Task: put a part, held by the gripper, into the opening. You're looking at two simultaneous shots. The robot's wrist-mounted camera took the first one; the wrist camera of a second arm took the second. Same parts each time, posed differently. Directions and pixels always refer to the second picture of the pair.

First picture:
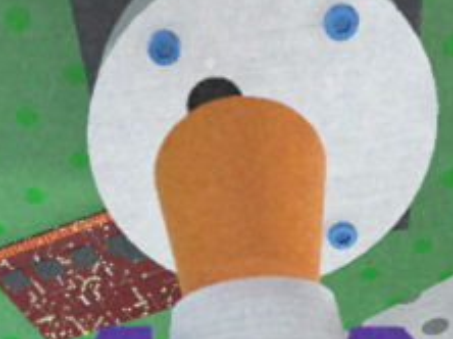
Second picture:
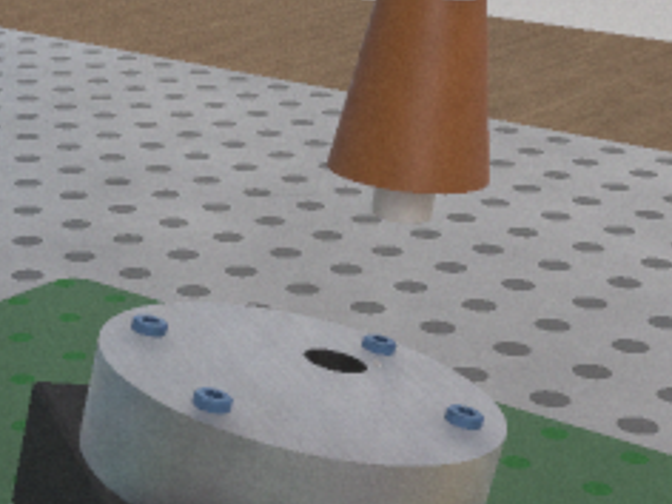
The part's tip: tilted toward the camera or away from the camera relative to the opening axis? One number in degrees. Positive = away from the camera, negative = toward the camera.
3

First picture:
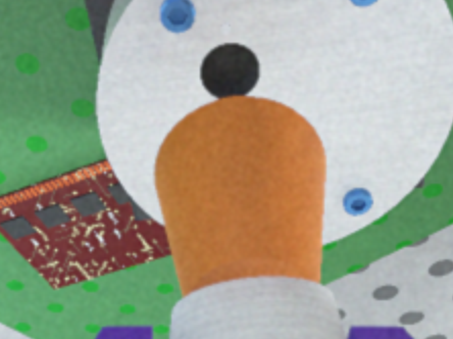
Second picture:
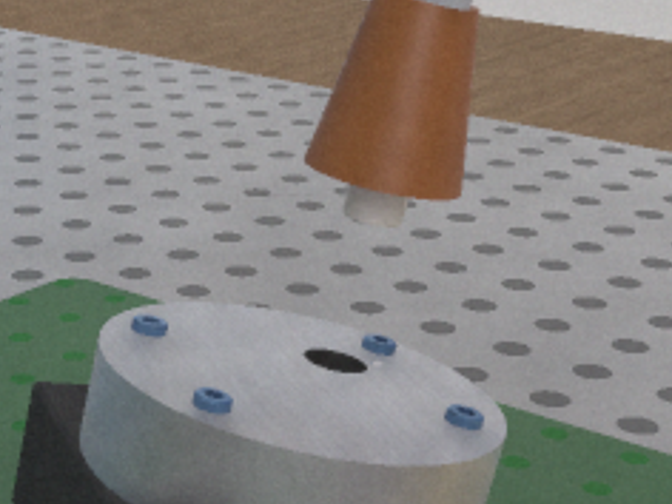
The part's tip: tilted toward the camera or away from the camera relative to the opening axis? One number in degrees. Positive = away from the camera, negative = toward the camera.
0

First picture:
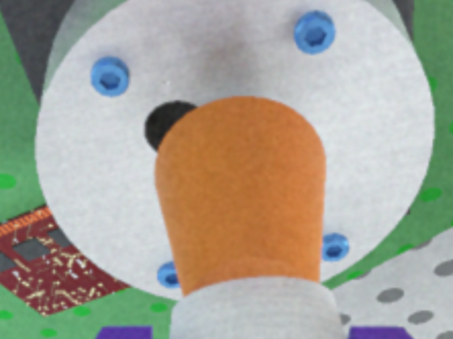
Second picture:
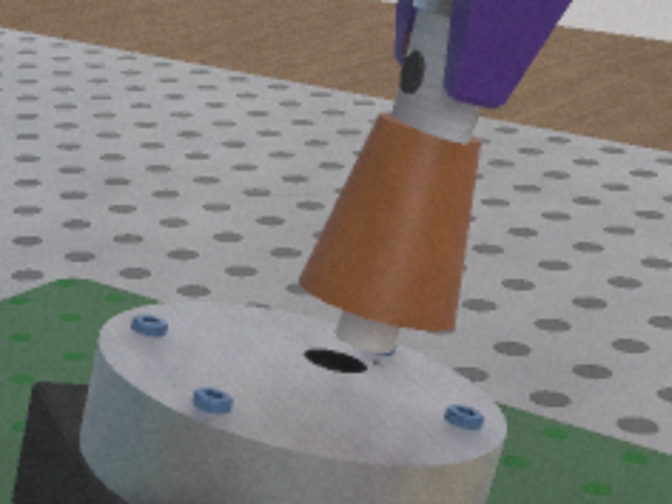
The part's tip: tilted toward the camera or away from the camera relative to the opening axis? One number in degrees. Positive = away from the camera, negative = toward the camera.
-2

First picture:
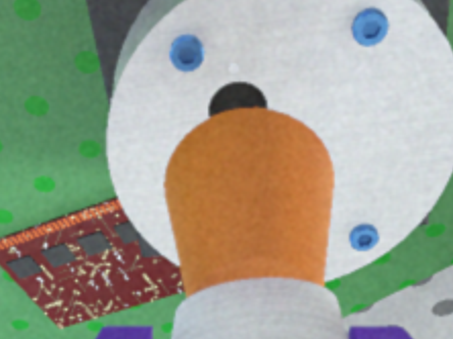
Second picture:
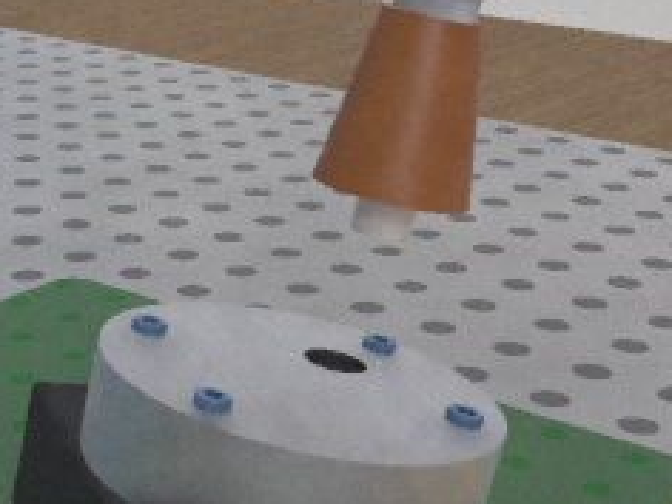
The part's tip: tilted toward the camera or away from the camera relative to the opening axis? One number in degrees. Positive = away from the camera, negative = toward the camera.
-2

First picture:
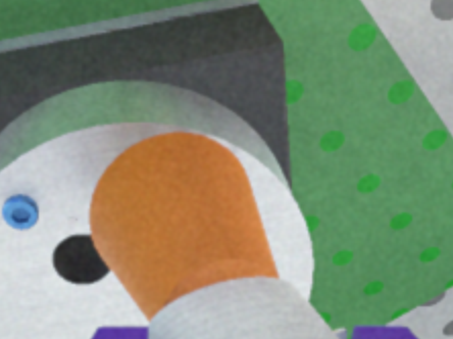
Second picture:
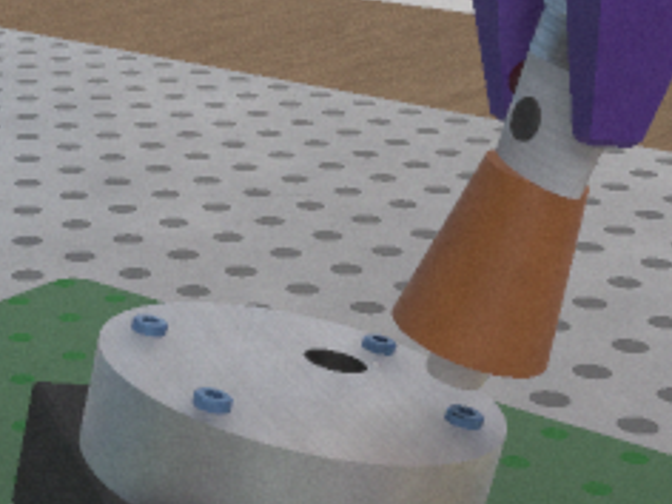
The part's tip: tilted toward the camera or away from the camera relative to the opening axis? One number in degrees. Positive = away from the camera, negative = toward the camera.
5
